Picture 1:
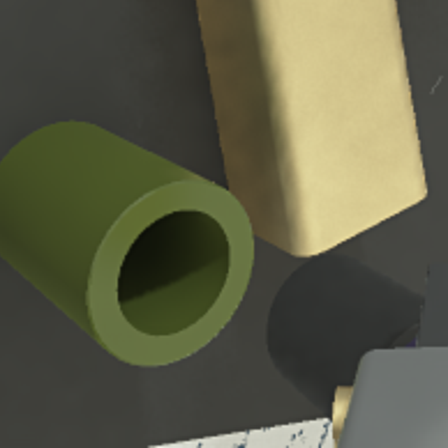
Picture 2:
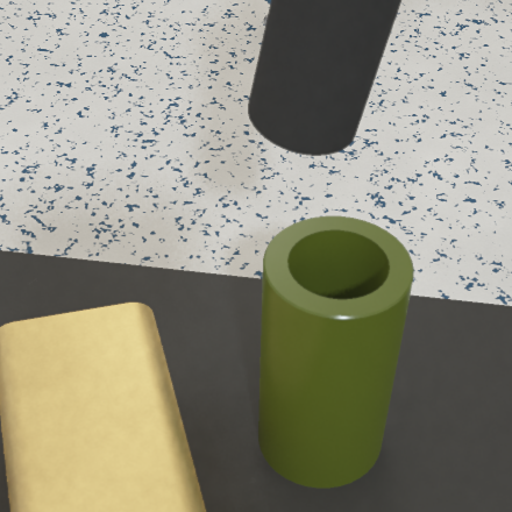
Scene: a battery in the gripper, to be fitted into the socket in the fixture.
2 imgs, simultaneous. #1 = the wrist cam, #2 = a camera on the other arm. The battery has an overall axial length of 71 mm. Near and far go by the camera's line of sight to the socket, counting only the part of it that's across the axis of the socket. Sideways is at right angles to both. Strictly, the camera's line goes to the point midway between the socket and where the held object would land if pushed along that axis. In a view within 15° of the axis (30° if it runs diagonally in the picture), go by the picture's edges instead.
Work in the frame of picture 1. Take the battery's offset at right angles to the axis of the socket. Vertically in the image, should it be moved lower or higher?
Lower
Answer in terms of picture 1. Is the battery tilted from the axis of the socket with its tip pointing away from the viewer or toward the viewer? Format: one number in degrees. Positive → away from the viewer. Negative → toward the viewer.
10
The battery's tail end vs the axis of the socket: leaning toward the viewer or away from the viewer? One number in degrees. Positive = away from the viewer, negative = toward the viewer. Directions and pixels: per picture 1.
-10
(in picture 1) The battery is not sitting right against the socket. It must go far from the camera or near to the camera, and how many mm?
Near to the camera, by 7.7 mm.
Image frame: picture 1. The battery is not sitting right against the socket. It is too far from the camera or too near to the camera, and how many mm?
Too far from the camera, by 7.7 mm.
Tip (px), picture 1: (325, 319)
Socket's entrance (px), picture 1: (175, 272)
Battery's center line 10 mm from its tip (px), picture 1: (349, 336)
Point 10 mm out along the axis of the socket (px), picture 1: (199, 287)
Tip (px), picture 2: (302, 119)
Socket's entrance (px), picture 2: (338, 263)
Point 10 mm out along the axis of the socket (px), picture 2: (342, 228)
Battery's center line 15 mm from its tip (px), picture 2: (321, 51)
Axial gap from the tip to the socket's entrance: 36.8 mm
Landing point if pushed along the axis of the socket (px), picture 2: (293, 264)
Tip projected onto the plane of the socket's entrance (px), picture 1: (224, 259)
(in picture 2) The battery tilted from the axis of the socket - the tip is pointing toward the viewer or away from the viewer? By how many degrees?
Away, 3 degrees
